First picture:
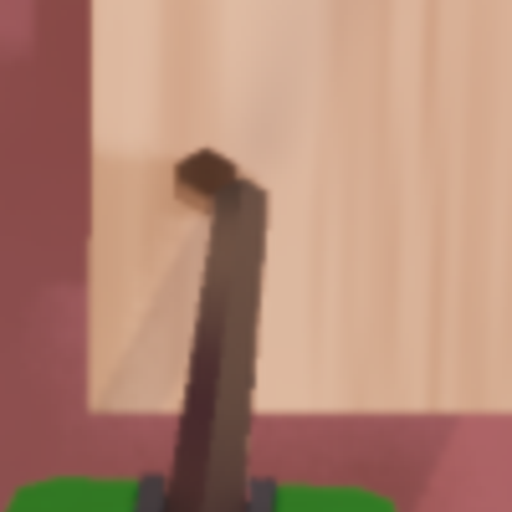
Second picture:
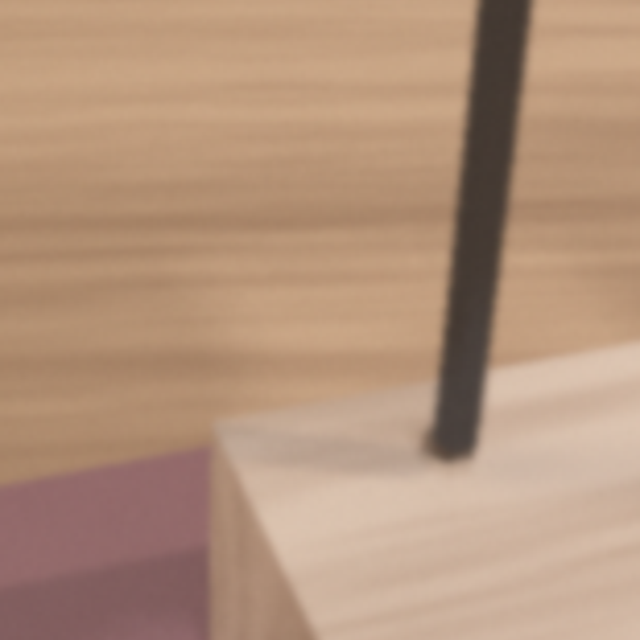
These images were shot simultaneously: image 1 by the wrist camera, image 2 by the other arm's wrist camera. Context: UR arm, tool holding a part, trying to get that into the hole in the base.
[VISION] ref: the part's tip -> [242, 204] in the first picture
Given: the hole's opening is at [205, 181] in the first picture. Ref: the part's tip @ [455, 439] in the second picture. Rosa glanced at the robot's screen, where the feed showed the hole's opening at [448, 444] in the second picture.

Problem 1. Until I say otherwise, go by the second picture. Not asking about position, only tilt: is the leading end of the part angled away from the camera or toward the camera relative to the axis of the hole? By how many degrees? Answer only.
0°

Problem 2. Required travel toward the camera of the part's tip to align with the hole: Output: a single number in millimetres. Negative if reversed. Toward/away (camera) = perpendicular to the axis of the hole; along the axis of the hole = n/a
-2.4

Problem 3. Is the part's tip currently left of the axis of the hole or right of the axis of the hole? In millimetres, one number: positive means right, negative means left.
0.4
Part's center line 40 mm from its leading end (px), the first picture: [212, 460]
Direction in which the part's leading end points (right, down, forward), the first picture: [-0.12, -0.16, 0.98]
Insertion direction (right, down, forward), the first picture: [-0.12, -0.16, 0.98]
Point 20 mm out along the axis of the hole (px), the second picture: [476, 206]
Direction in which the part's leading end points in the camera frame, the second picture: [-0.05, 0.77, 0.63]
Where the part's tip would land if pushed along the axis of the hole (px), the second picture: [452, 467]
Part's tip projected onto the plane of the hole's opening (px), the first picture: [244, 192]
